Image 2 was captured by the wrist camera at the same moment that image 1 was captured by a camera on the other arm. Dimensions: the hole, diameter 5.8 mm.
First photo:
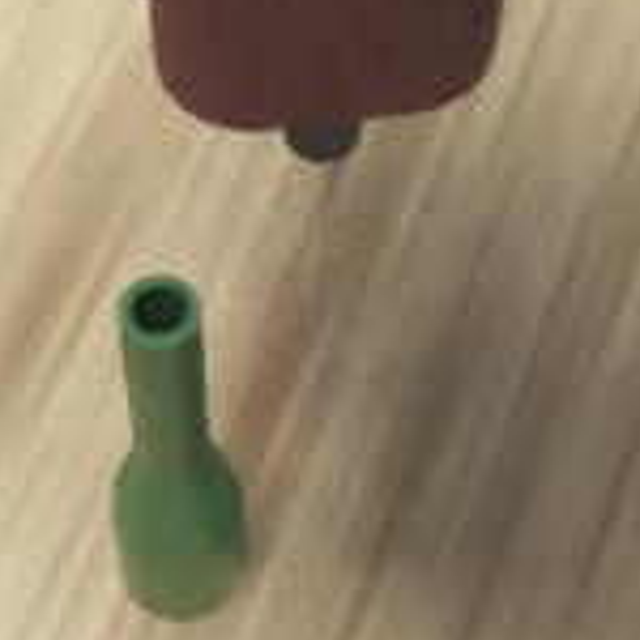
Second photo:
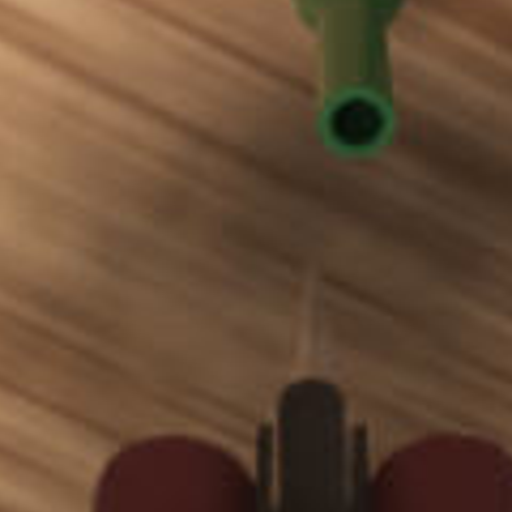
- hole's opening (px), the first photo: (159, 310)
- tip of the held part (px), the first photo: (313, 301)
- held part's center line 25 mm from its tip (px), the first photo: (320, 144)
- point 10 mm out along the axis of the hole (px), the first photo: (154, 255)
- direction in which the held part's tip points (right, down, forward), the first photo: [0.00, 0.47, 0.88]
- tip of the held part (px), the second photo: (311, 268)
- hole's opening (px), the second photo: (356, 122)
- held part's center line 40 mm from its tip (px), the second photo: (312, 486)
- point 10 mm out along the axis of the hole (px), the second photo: (359, 163)
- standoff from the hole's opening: 6.4 mm
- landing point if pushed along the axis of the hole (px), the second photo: (311, 240)
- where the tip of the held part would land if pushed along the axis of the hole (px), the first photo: (311, 335)
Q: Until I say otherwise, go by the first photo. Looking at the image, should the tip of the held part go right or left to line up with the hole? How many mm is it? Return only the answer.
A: left, 14.9 mm
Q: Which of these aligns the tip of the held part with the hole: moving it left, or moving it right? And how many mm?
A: left, 14.9 mm
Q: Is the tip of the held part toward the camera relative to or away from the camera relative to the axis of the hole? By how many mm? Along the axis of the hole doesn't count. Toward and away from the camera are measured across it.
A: toward, 3.3 mm
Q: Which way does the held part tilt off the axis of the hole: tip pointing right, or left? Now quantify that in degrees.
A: 0.0°
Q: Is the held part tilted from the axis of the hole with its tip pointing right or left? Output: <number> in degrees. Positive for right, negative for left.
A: 0.0
